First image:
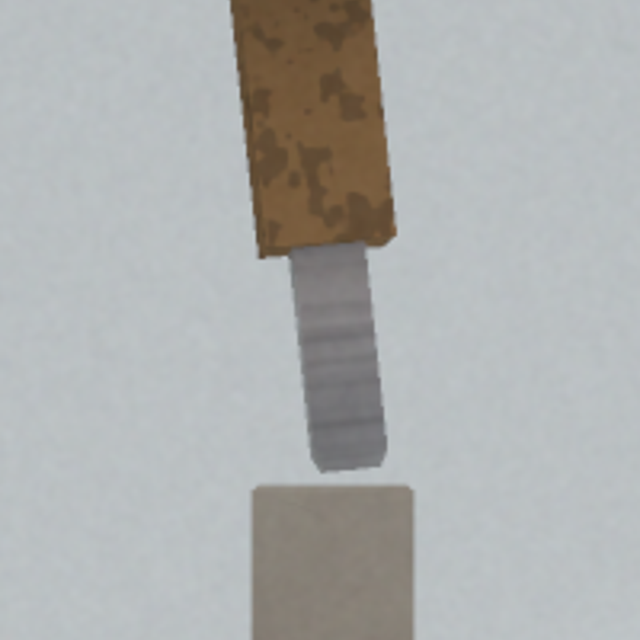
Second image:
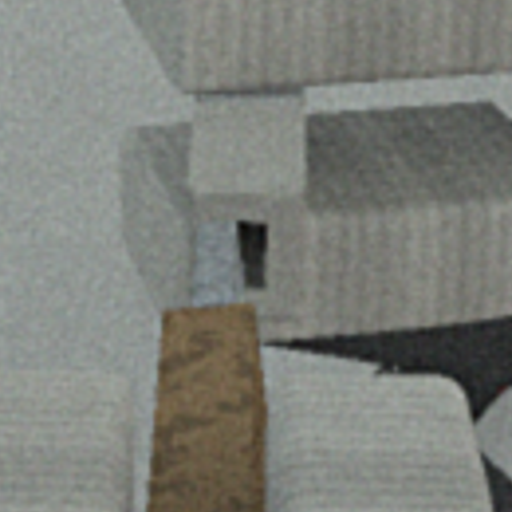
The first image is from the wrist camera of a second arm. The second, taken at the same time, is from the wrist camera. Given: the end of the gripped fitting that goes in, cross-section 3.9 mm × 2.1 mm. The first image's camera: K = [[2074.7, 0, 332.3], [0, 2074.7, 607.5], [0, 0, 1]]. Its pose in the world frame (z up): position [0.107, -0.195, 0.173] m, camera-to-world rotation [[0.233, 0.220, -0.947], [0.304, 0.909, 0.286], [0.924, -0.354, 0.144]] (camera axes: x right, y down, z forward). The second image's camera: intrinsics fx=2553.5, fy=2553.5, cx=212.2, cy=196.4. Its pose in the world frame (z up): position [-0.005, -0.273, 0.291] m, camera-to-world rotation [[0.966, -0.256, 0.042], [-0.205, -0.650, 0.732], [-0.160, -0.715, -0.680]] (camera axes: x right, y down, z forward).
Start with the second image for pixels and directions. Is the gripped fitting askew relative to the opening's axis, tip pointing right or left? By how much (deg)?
0°
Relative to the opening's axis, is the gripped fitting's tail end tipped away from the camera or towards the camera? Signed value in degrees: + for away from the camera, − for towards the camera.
6
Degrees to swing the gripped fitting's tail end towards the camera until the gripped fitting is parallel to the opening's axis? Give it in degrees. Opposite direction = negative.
6
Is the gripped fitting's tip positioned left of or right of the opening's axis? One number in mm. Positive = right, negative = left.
-1.3
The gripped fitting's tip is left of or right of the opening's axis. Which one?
left
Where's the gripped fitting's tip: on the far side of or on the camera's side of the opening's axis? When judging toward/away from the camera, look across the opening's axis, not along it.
camera's side
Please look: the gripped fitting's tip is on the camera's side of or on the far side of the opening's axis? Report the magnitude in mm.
0.9 mm to the camera's side
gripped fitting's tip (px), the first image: (350, 470)
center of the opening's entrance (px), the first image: (332, 484)
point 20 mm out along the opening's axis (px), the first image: (332, 98)
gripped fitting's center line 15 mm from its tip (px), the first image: (319, 186)
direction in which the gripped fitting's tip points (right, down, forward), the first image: [0.11, 0.99, 0.06]
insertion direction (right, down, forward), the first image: [0.00, 1.00, 0.05]
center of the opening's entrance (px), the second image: (245, 255)
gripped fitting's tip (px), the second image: (221, 245)
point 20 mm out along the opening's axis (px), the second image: (238, 425)
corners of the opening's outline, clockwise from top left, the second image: (223, 220), (267, 221), (265, 290), (222, 289)
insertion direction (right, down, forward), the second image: [0.03, -0.40, 0.92]
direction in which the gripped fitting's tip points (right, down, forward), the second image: [0.03, -0.49, 0.87]
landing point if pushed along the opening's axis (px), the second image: (221, 239)
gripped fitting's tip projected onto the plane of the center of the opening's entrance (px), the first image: (350, 484)
